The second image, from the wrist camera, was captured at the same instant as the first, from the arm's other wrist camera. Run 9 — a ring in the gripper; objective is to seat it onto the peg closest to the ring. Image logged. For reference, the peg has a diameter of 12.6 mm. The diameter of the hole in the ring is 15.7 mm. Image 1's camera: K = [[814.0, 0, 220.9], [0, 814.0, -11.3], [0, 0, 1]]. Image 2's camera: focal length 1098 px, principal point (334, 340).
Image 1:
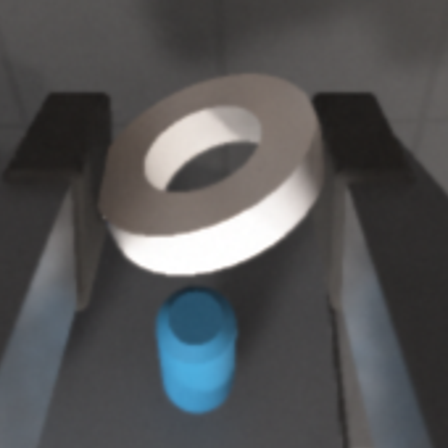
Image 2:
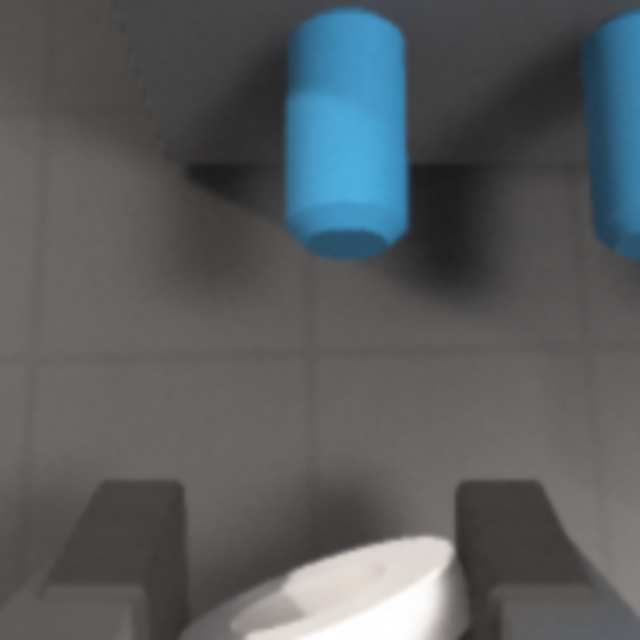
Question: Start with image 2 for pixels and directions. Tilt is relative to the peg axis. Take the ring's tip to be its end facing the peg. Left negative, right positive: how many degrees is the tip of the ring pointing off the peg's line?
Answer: -20°
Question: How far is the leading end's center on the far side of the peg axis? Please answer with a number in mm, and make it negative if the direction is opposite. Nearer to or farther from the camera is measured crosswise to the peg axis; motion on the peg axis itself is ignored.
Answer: +2.5
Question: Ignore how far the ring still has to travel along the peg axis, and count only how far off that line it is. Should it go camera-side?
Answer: Yes.
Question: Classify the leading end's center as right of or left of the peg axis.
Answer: left
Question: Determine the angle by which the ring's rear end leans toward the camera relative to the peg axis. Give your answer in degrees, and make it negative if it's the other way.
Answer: -17
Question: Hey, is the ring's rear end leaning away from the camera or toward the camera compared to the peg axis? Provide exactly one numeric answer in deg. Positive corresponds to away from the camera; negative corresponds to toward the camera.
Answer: +17
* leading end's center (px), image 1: (219, 182)
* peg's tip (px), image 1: (195, 318)
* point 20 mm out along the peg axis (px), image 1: (192, 256)
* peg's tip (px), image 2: (346, 244)
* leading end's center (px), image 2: (308, 596)
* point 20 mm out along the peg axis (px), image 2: (347, 436)
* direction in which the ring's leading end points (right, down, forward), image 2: [-0.34, -0.94, -0.01]
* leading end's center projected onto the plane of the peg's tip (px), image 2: (310, 253)
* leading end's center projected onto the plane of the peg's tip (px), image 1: (219, 302)
